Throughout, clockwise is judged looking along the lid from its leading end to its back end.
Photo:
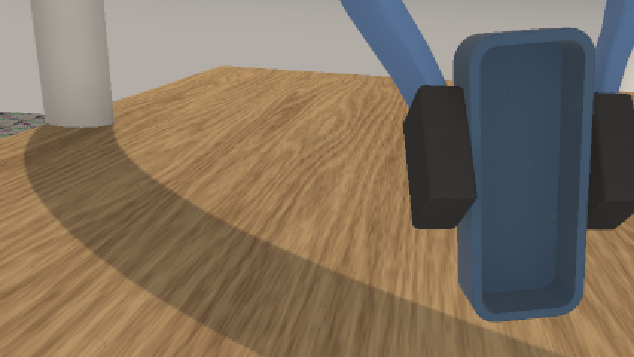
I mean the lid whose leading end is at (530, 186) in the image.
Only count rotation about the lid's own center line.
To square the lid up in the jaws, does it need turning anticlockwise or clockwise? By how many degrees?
clockwise, 7 degrees

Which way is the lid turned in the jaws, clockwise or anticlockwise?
anticlockwise
